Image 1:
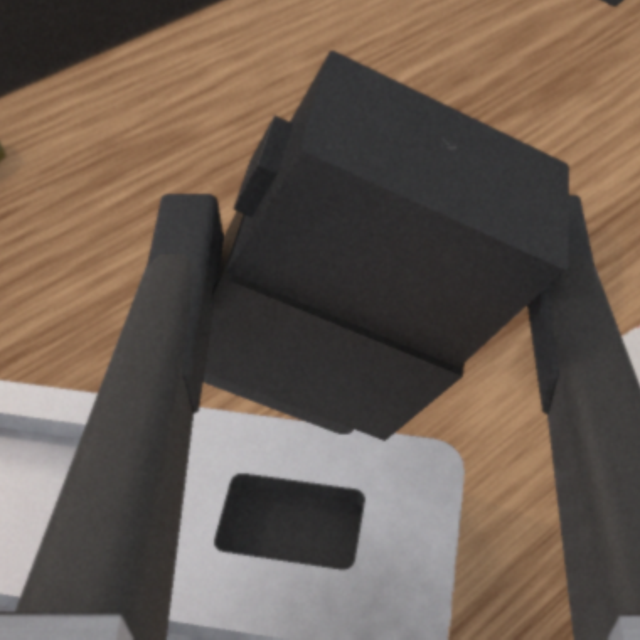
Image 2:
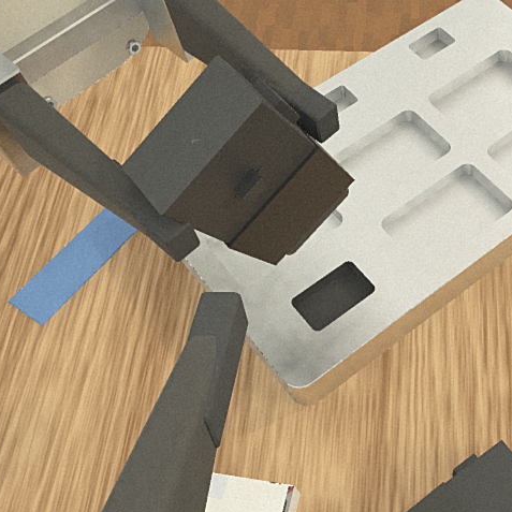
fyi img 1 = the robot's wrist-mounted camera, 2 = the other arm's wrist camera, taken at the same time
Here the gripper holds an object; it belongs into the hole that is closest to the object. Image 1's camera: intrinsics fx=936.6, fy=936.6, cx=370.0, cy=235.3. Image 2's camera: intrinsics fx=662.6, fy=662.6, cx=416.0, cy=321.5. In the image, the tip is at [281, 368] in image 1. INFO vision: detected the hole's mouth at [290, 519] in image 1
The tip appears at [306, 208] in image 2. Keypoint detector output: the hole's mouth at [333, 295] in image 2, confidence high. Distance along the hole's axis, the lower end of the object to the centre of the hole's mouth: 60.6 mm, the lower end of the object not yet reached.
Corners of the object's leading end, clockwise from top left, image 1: [218, 301], [360, 358], [345, 437], [192, 378]
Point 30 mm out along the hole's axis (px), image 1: [281, 451]
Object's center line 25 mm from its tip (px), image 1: [340, 293]
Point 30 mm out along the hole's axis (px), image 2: [324, 256]
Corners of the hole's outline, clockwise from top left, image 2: [288, 301], [349, 258], [377, 289], [316, 333]
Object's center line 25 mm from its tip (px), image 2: [264, 182]
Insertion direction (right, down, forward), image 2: [-0.01, 0.43, 0.90]
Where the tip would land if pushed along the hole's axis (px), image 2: [327, 296]
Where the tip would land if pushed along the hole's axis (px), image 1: [300, 525]
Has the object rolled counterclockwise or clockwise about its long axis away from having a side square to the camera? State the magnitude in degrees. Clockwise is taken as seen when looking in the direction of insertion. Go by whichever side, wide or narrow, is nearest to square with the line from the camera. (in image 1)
20° counterclockwise
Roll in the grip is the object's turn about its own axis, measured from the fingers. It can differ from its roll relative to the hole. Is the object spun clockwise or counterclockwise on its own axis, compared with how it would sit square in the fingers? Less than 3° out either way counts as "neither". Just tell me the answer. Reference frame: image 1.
Clockwise
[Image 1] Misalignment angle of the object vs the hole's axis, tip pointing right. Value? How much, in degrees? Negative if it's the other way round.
-24
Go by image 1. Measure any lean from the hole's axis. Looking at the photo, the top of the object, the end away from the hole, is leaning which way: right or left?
right
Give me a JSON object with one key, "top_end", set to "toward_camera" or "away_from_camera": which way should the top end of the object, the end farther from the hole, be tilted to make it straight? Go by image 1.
{"top_end": "away_from_camera"}
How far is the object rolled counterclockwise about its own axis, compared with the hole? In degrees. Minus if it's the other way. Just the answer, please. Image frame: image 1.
0
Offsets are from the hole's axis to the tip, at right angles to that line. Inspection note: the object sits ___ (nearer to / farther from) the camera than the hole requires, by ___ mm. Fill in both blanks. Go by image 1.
Nearer to, 1.7 mm
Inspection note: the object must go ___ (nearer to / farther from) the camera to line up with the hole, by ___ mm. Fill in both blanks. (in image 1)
Farther from, 1.7 mm
